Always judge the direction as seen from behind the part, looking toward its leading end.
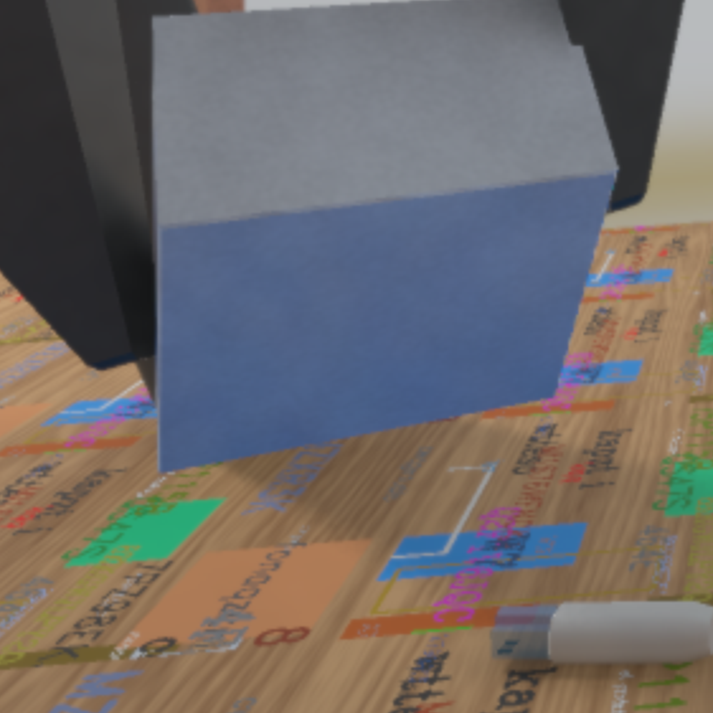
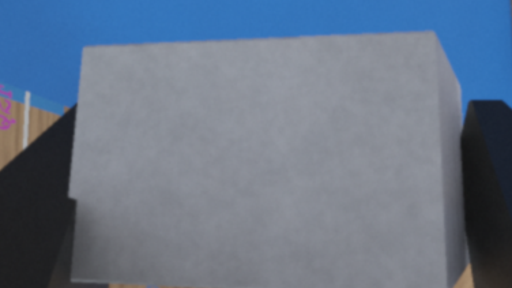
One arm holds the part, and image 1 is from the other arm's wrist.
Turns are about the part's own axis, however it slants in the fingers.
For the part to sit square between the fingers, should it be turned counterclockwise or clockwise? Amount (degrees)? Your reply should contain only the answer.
Clockwise, 16°
